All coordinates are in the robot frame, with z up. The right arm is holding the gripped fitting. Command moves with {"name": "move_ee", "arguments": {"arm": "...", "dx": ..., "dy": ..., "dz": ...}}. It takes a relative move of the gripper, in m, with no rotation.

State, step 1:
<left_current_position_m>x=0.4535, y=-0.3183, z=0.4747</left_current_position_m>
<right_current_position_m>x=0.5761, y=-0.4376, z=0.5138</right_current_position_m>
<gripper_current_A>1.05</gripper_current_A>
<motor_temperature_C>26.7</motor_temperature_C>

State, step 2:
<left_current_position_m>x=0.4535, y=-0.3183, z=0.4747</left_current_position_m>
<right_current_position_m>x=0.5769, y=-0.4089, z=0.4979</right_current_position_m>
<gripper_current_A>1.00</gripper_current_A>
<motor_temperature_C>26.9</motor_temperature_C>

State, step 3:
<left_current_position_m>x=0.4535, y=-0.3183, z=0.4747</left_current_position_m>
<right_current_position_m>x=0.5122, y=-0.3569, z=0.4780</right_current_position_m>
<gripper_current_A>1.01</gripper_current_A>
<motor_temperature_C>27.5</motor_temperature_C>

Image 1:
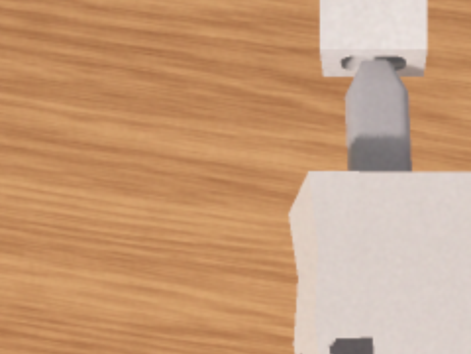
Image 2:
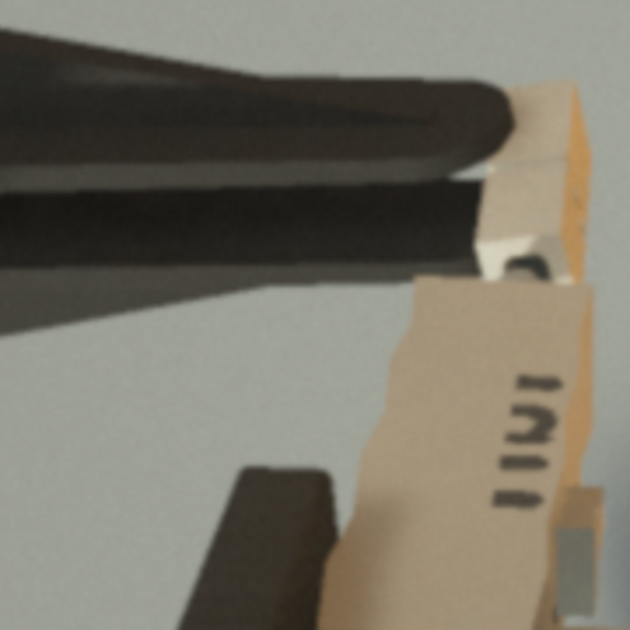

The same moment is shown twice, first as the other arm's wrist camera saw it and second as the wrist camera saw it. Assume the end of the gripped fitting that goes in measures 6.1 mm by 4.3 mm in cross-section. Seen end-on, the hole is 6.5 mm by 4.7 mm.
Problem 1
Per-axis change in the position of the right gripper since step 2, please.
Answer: x=-0.0647, y=0.0520, z=-0.0199

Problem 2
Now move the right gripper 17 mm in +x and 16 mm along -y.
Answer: {"name": "move_ee", "arguments": {"arm": "right", "dx": 0.0170, "dy": -0.0160, "dz": 0.0000}}
